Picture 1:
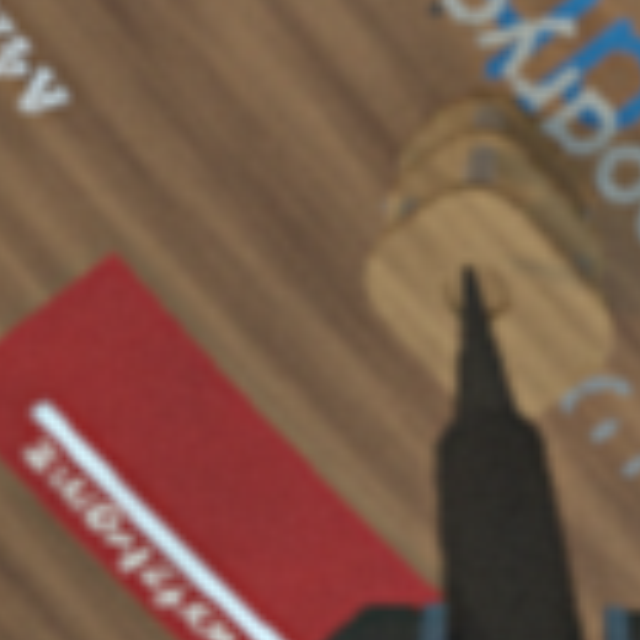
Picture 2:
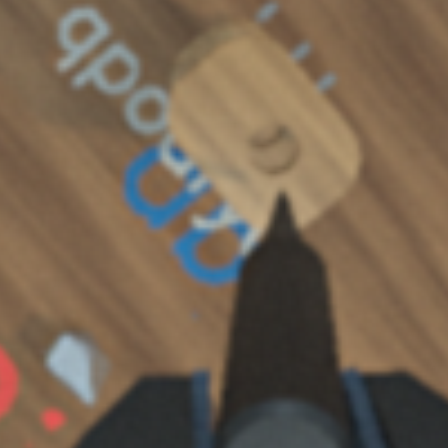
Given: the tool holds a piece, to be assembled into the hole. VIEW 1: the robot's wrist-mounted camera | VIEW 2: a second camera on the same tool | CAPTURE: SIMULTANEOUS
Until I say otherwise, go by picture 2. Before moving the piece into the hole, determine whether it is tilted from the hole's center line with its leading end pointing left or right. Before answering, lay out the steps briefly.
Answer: Leading end at (282, 195)
50 mm back along its center line: (282, 276)
If it were straight, that would be at (318, 280)
The difference has a component of 35.4 px left
At about 7.62 px/mm, that's 35.4 / 7.62 = 4.6 mm
Its tail end leans asin(4.6 / 50) = 5° that way, so its leading end points right
So: Right

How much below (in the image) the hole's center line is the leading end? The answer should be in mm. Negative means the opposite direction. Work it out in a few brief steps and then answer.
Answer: Leading end at (282, 195), hole at (273, 148)
Gap along the axis ≈ 7.3 mm
Pushed straight in, it lands at (278, 186)
Its miss has a component of 37.4 px down in the image
Scale that way ≈ 5.41 px/mm
Offset = 37.4 / 5.41 = 6.9 mm
So: 6.9

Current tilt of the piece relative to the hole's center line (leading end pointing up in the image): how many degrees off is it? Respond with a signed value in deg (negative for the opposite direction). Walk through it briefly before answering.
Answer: Leading end at (282, 195)
50 mm back along its center line: (282, 276)
If it were straight, that would be at (318, 280)
The difference has a component of 3.1 px up in the image
At about 7.34 px/mm, that's 3.1 / 7.34 = 0.4 mm
Its tail end leans asin(0.4 / 50) = 0° that way
So: 0

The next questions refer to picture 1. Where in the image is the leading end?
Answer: (468, 269)

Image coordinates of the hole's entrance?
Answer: (478, 295)

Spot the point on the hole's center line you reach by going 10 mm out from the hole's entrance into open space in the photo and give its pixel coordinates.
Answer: (475, 323)

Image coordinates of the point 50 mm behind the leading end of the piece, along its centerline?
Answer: (490, 448)

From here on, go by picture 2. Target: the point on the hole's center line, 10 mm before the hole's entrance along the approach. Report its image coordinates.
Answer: (278, 159)

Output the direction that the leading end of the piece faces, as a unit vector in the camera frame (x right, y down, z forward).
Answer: [0.09, -0.20, 0.98]

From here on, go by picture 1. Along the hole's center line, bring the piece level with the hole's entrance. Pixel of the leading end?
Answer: (471, 250)

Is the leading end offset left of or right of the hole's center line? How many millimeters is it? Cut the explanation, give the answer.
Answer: Left, 1.8 mm
